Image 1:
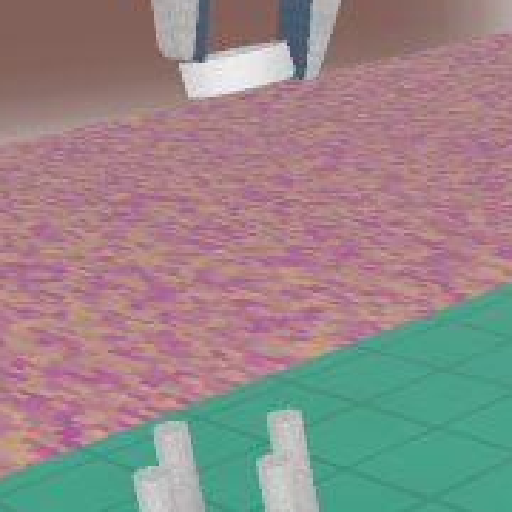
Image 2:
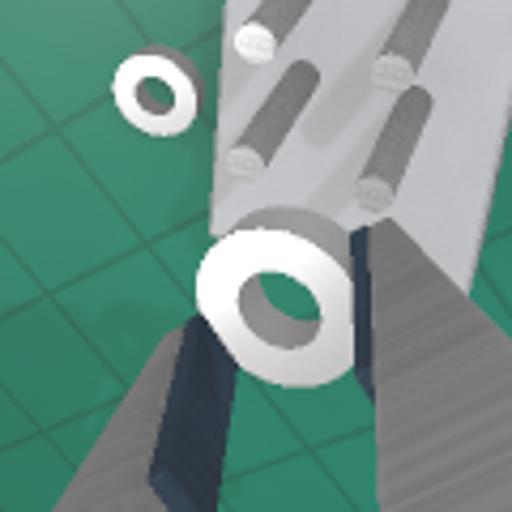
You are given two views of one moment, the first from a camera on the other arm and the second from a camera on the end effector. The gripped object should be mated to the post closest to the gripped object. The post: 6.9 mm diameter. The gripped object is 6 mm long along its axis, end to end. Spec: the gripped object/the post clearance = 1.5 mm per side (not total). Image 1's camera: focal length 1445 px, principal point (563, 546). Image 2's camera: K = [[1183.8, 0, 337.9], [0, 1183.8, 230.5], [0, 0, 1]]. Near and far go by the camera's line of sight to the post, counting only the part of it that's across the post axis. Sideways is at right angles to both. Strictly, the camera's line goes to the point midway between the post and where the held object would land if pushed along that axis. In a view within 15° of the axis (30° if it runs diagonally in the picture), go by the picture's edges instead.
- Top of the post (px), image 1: (283, 415)
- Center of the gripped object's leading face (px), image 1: (242, 86)
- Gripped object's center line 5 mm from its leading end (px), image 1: (234, 58)
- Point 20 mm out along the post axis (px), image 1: (267, 320)
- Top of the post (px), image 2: (392, 74)
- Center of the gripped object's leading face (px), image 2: (299, 283)
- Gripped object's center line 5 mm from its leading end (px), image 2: (282, 305)
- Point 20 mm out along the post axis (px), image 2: (363, 130)
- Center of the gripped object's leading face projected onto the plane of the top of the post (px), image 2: (410, 58)
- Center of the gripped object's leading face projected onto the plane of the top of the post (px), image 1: (297, 408)
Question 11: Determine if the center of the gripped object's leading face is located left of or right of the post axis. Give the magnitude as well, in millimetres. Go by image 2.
Right, 1.5 mm
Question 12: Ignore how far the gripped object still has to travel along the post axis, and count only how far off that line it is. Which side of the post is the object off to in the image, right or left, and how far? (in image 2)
Right, 1.5 mm
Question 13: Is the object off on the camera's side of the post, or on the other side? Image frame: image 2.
the camera's side
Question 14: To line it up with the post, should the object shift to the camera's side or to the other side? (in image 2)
the other side
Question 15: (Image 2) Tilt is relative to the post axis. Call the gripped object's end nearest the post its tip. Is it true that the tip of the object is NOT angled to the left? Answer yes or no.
yes
